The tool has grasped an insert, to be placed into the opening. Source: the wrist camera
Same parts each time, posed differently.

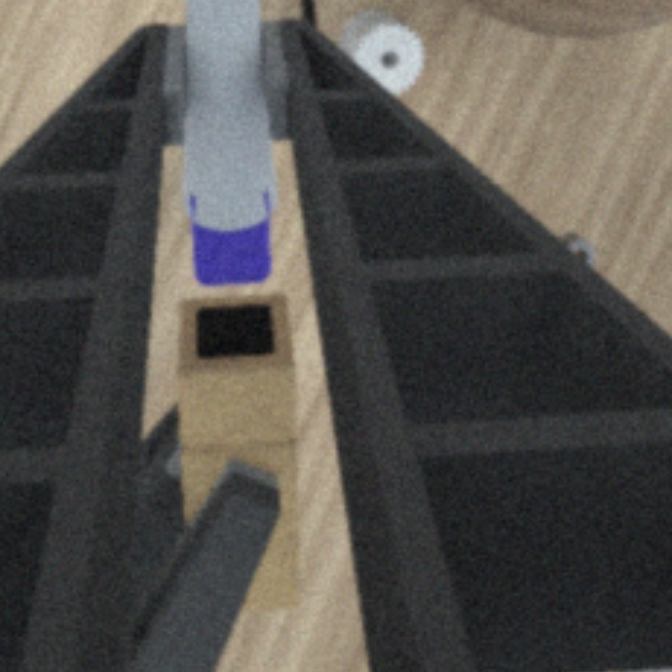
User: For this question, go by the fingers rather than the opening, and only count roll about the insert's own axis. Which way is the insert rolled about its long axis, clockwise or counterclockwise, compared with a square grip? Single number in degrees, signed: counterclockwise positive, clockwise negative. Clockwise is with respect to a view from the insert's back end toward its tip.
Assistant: 0
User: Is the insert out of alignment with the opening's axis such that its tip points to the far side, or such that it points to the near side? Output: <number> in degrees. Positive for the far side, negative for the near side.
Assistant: 0
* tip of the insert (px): (232, 265)

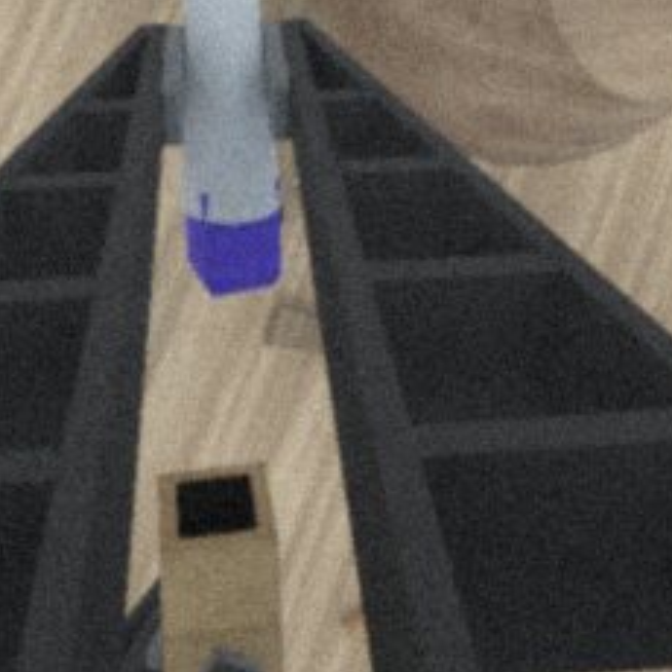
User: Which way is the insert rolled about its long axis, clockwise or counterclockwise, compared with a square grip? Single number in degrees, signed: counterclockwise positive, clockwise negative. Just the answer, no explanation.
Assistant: +17
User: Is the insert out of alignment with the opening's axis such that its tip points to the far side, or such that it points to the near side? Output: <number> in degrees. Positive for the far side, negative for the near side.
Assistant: -4
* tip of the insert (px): (234, 278)

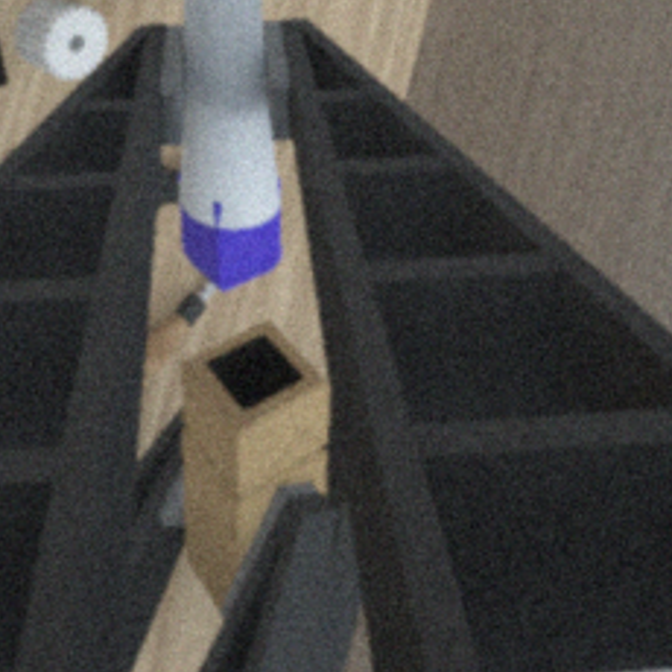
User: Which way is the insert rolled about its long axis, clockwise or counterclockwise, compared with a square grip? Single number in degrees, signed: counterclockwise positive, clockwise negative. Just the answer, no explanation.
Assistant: +32
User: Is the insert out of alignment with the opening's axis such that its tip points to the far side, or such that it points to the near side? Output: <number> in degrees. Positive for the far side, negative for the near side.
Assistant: -4
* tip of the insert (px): (231, 265)

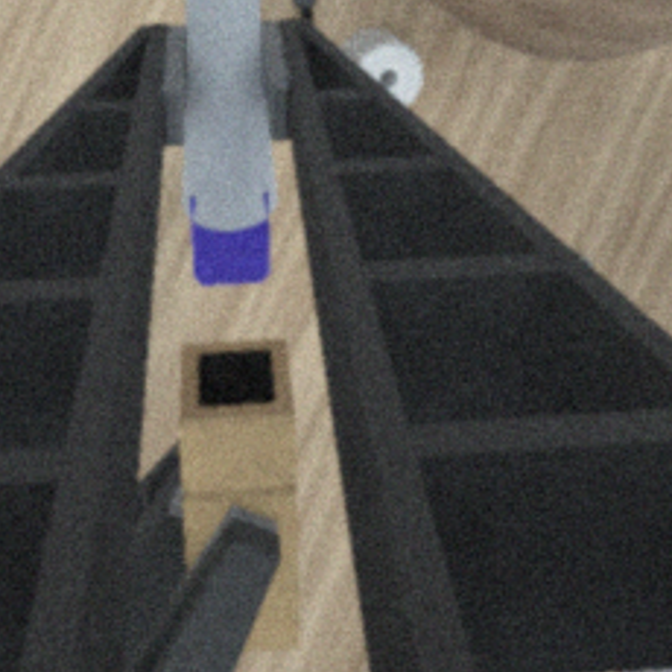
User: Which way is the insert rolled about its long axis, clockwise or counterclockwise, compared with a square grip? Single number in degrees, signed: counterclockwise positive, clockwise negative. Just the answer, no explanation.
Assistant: 0
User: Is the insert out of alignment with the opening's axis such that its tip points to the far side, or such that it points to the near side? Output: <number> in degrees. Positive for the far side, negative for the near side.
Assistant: 0
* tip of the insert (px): (231, 265)

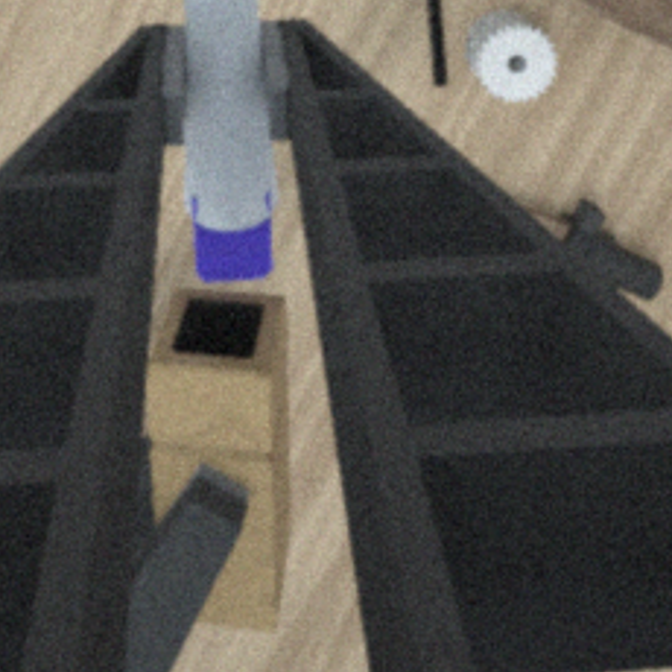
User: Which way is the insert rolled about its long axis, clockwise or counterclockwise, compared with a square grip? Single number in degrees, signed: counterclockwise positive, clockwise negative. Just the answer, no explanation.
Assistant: 0
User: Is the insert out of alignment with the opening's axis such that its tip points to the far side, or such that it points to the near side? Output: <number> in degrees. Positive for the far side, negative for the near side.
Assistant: +3
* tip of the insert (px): (234, 260)

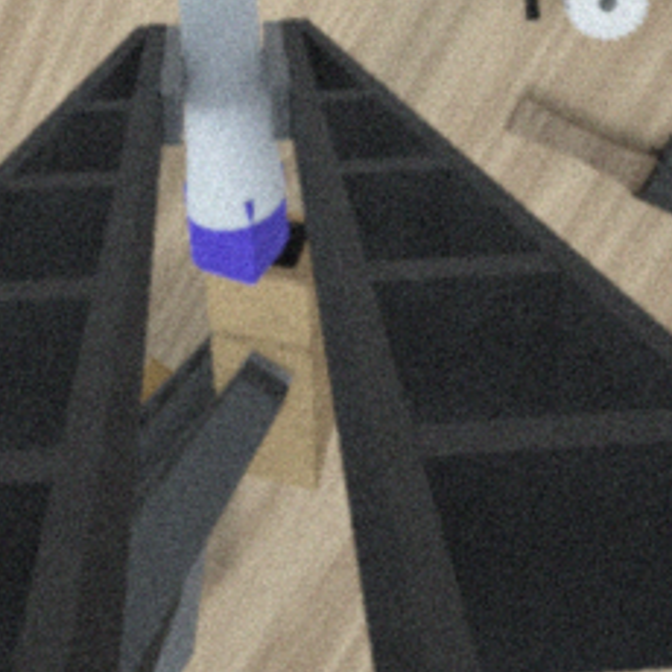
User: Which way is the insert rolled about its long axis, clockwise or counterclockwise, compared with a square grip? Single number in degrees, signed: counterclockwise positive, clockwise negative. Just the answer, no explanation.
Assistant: -31
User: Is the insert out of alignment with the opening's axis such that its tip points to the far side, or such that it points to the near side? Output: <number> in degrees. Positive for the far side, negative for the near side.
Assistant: -2
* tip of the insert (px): (241, 258)

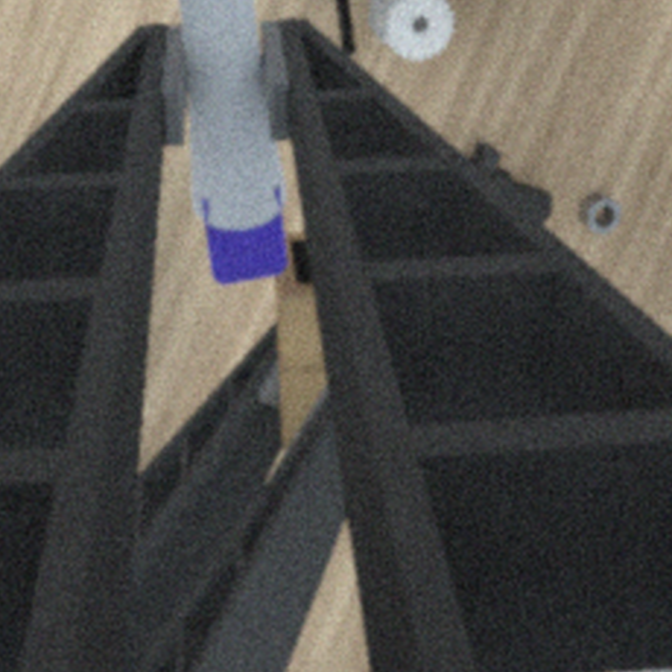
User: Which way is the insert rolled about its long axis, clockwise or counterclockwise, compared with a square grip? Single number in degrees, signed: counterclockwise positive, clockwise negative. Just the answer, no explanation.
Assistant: +5
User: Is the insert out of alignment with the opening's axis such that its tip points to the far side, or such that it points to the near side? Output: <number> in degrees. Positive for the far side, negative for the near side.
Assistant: +2
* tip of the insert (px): (247, 260)

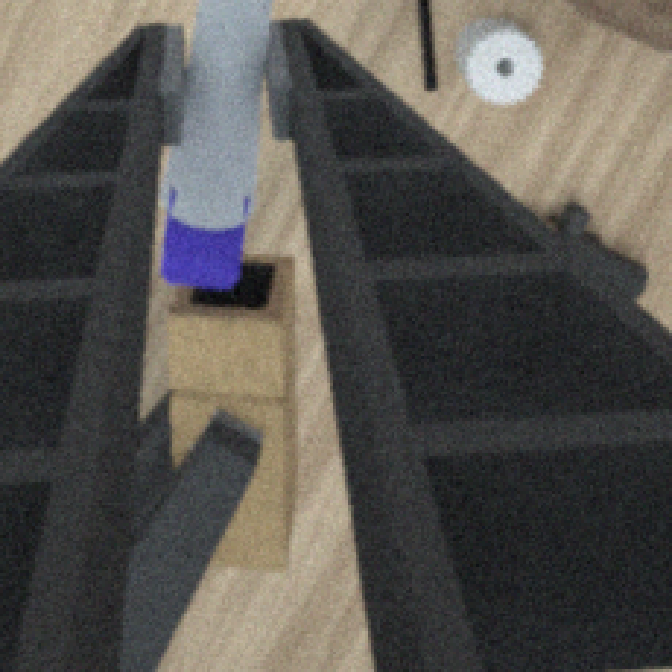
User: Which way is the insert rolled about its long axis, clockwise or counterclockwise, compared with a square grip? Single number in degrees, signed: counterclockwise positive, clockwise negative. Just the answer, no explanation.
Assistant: 0
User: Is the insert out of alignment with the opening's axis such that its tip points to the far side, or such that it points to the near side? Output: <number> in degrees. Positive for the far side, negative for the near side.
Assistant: -1
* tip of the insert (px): (198, 268)
